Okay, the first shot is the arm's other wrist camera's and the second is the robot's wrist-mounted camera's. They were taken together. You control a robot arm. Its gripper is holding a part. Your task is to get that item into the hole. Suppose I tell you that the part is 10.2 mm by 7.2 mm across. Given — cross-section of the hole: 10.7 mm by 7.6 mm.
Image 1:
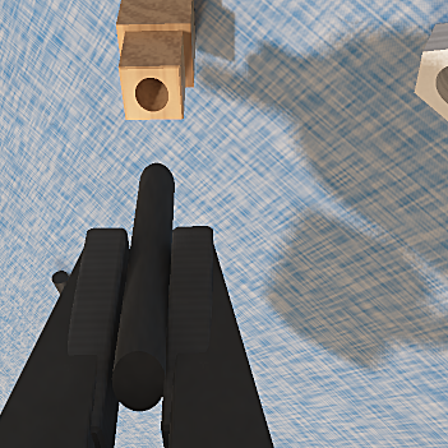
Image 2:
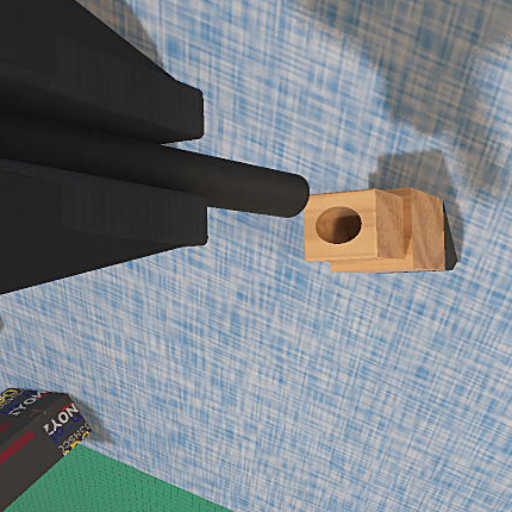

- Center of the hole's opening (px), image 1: (151, 95)
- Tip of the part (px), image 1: (157, 185)
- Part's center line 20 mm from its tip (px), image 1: (150, 257)
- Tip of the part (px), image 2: (290, 196)
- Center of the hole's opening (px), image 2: (338, 225)
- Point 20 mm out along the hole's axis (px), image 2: (272, 213)
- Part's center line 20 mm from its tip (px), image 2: (162, 173)
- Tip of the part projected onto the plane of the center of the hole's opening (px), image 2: (356, 211)
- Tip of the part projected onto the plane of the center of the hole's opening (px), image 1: (164, 108)
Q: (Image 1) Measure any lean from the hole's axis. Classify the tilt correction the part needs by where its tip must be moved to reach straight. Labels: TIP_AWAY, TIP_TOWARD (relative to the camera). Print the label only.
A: TIP_TOWARD
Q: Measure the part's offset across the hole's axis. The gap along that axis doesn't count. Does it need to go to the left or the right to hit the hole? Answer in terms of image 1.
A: left
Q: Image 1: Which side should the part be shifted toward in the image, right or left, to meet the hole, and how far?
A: Left, 3 mm
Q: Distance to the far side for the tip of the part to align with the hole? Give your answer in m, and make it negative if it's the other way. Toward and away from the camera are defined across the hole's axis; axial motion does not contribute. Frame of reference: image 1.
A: -0.004
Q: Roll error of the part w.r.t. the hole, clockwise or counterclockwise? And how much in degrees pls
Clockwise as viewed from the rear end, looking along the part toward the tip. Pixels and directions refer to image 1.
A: 0°
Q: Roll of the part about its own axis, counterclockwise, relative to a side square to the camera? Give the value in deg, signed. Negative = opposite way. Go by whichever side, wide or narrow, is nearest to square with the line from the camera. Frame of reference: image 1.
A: +7
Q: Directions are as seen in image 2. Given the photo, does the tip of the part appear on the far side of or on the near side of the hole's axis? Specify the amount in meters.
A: 0.004 m to the near side
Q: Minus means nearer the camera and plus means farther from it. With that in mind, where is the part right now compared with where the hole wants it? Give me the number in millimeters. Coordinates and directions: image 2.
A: -4 mm
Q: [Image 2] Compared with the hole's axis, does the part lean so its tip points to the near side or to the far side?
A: Near side
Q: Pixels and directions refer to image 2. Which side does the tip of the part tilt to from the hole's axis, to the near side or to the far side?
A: Near side
